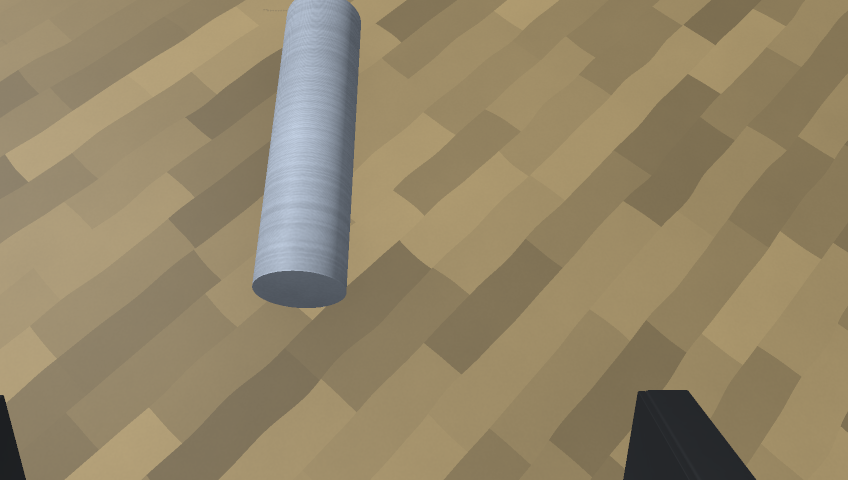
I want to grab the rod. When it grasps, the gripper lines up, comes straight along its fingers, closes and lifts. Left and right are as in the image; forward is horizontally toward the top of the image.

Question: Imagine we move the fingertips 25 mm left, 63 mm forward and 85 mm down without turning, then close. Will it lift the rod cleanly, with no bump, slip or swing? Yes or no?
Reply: No

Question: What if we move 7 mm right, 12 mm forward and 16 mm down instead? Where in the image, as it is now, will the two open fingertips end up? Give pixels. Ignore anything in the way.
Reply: (140, 383) and (627, 380)

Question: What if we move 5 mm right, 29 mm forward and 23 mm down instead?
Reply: (164, 301) and (595, 301)
